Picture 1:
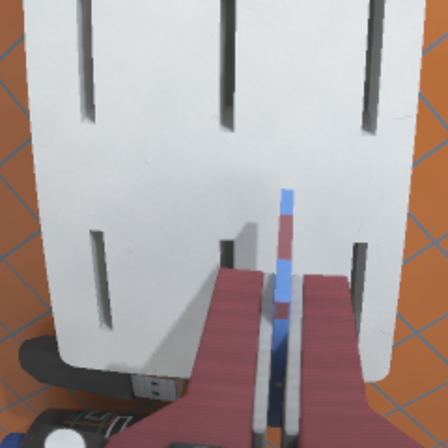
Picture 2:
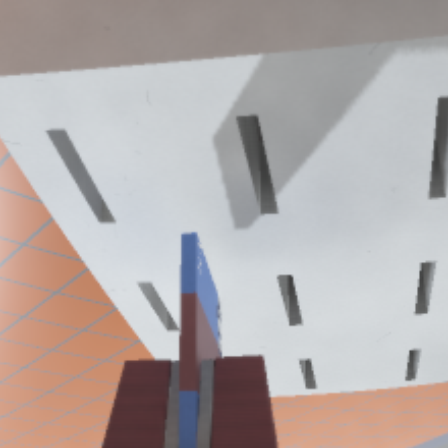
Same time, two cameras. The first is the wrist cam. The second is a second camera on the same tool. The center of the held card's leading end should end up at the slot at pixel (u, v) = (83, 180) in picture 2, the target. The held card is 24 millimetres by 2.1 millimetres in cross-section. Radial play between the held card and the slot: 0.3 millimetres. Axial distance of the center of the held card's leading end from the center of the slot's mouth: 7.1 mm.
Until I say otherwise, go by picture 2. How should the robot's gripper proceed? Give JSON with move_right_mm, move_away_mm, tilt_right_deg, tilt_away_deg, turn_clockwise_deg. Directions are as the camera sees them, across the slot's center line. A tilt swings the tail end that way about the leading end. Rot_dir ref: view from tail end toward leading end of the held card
{"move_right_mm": -17.9, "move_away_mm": -10.6, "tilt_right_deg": -2, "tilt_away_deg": 0, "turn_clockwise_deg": -2}
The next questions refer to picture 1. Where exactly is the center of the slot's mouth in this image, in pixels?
(356, 295)
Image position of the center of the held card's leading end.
(283, 248)
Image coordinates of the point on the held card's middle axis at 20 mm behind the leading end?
(280, 317)
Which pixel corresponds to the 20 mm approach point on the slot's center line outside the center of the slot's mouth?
(367, 361)
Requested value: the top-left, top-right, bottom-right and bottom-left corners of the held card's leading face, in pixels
(281, 188), (294, 189), (285, 303), (273, 303)
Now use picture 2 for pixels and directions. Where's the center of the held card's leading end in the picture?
(202, 269)
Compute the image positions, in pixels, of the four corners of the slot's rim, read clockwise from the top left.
(45, 130), (64, 128), (116, 222), (99, 223)
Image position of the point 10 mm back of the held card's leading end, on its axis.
(202, 333)
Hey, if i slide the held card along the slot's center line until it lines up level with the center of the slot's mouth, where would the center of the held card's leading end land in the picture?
(204, 227)
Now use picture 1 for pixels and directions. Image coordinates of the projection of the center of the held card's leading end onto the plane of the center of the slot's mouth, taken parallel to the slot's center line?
(283, 228)
